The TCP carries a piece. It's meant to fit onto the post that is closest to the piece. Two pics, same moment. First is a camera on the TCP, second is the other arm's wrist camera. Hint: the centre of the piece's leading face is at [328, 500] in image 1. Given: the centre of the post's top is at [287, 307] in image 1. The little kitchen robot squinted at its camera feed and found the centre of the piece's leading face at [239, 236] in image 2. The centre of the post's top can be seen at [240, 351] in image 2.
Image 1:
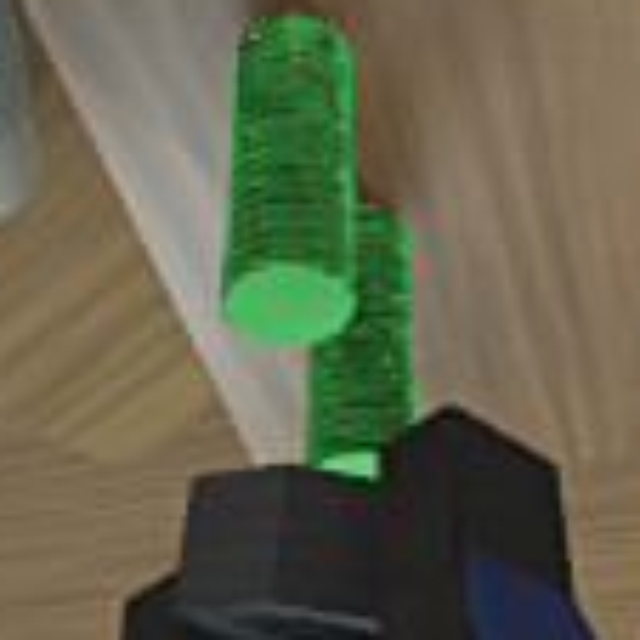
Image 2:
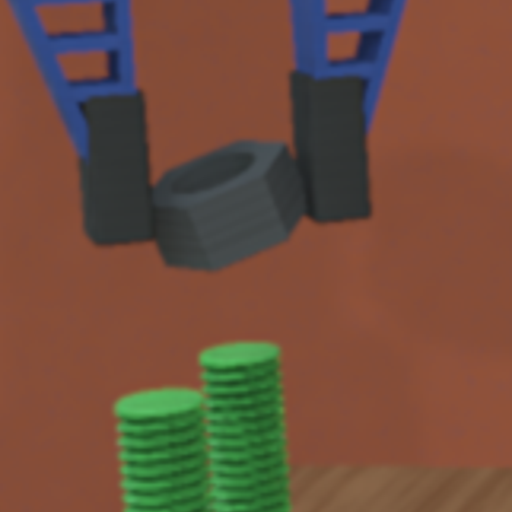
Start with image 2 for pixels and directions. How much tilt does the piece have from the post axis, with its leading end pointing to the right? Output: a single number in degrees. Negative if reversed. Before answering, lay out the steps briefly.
Leading end at [239, 236]
10 mm back along its center line: [213, 174]
If it were straight, that would be at [234, 166]
The difference has a component of 21.4 px to the left
At about 7.24 px/mm, that's 21.4 / 7.24 = 3.0 mm
Its tail end leans asin(3.0 / 10) = 17° that way, so its leading end points to the right
Answer: +17
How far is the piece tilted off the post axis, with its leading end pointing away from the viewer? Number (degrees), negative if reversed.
+12
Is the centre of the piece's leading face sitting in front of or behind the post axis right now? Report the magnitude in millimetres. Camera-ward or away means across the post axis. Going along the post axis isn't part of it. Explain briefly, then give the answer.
Image 2: leading end at [239, 236], post at [240, 351]
Image 1: leading end at [328, 500], post at [287, 307]
Let g be the gap along the axis, d the offset away from image 2's camera, and s the offset to the right in image 2
s ≈ 1.1 mm
In image 2 it looks 16.2 mm out along the axis: 0.98 g + 0.21 d = 16.2
In image 1 it looks 15.2 mm out along the axis: 0.77 g - 0.5 d - 0.4 s = 15.2
Solving: g = 17.5 mm, d = -4.4 mm
Answer: in front, 4.4 mm
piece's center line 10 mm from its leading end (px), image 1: [312, 629]
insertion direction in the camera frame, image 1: [0.00, -0.70, 0.72]
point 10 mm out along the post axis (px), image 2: [235, 283]
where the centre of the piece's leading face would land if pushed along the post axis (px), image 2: [248, 357]
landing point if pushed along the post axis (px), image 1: [328, 329]
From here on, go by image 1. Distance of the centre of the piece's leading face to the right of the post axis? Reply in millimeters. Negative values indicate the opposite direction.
+3.6
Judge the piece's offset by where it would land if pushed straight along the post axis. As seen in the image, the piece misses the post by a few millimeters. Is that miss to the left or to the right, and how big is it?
To the right, 3.6 mm
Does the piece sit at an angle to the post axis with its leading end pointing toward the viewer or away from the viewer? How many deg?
toward, 20°
